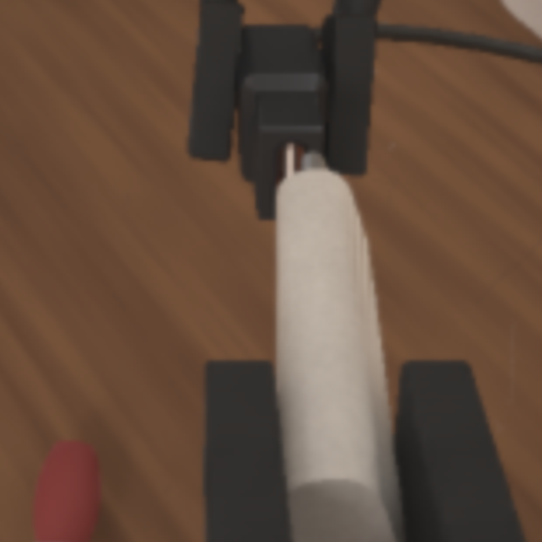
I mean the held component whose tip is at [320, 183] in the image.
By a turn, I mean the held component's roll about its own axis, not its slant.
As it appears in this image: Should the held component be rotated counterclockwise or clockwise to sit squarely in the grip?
clockwise
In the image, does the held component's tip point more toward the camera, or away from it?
away
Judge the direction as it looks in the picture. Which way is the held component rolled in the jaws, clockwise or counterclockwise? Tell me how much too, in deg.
counterclockwise, 18.3°
